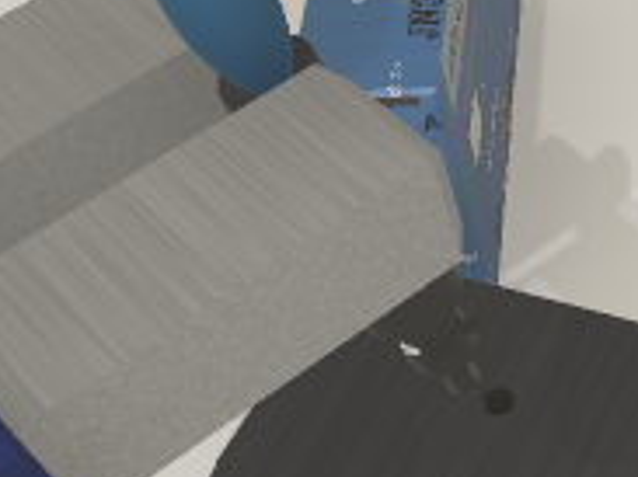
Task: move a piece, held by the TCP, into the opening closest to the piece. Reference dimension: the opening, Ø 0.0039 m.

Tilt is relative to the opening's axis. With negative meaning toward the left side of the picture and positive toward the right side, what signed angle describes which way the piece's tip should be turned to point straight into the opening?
-8°
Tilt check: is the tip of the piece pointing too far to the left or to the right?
right
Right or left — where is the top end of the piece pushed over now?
It is pushed over to the left.
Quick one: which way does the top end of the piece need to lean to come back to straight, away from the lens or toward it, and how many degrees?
Away from the lens, 7°
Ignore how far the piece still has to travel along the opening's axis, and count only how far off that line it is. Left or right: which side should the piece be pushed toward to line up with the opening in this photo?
right
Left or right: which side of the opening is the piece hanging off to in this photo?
left
